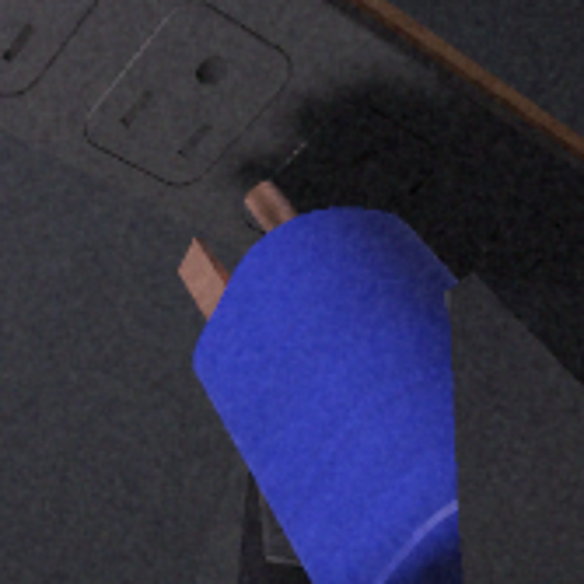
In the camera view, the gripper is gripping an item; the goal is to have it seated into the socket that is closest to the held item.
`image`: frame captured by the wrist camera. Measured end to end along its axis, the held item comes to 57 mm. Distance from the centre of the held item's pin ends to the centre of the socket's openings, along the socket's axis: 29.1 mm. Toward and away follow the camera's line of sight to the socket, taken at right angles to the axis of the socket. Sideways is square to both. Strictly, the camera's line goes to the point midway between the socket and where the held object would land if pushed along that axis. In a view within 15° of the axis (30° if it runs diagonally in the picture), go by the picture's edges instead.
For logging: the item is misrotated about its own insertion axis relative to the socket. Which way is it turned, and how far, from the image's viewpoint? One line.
counterclockwise 21 degrees
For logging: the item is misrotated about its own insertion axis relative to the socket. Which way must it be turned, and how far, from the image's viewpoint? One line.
clockwise 21 degrees
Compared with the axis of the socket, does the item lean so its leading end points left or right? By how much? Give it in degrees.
Left, 2°
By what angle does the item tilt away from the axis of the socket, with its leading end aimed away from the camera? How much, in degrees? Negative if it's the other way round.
-4
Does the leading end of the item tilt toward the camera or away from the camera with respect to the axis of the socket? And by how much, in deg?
Toward, 4°
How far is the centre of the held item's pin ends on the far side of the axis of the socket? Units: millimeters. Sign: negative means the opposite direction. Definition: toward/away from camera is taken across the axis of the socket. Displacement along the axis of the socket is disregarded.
3
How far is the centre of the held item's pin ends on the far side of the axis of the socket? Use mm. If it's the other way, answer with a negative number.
3
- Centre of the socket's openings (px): (187, 100)
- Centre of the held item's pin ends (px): (243, 227)
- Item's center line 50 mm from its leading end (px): (446, 514)
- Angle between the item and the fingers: 22°
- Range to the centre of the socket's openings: 17.5 cm
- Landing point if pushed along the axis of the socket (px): (178, 123)
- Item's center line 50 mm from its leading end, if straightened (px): (417, 509)
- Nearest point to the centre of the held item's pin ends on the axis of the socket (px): (254, 202)
